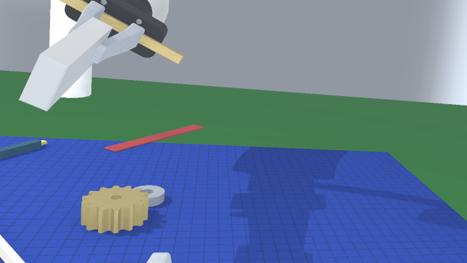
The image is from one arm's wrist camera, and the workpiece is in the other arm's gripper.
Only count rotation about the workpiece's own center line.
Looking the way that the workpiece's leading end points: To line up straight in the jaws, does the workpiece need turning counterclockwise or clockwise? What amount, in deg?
1.9 degrees counterclockwise

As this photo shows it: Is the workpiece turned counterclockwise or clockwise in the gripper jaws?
Counterclockwise

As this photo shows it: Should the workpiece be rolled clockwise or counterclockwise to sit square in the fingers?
Clockwise
